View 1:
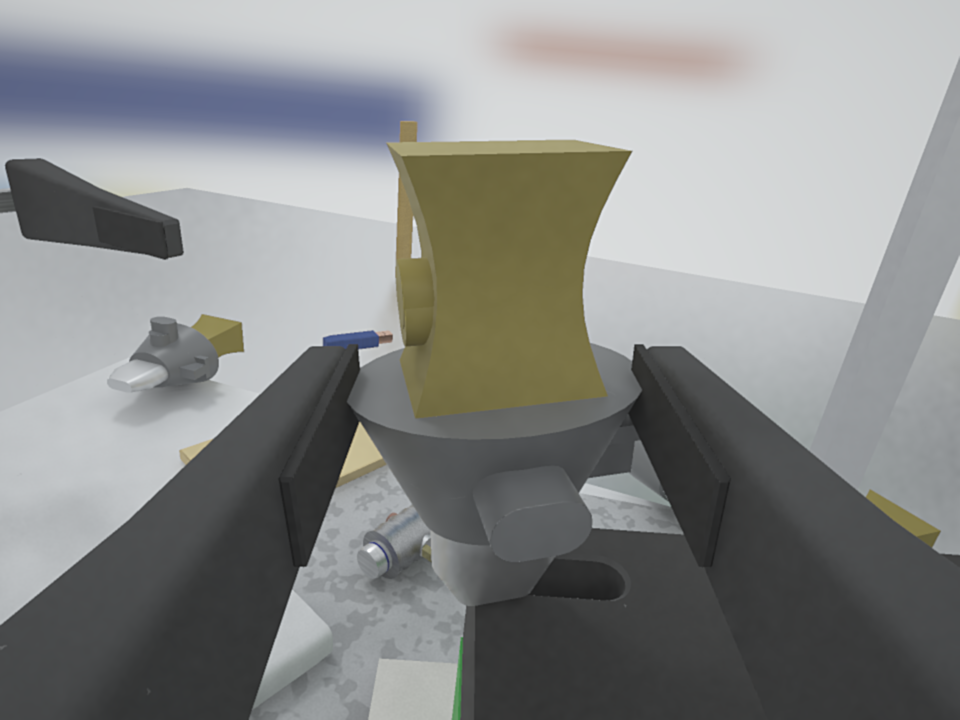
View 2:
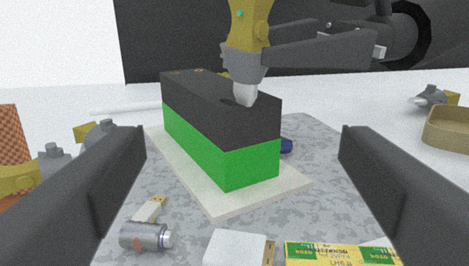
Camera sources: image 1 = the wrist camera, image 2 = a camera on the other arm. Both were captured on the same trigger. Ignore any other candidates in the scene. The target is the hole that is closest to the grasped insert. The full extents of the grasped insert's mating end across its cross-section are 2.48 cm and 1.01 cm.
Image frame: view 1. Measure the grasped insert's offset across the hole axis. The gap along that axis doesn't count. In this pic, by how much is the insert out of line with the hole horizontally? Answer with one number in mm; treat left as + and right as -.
+14.0 mm
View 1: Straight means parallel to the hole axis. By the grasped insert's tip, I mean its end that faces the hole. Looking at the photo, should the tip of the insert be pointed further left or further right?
It should be pointed further left.
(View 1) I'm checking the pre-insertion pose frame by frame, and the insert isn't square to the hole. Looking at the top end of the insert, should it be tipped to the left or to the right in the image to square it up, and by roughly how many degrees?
To the right, about 5°
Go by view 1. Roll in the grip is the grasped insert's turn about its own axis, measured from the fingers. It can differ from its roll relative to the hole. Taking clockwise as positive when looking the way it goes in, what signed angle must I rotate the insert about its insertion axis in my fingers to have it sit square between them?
13°
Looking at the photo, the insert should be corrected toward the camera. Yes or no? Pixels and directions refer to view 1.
No
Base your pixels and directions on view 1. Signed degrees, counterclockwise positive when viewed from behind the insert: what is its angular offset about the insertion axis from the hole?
+13
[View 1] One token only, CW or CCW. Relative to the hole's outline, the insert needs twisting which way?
CW
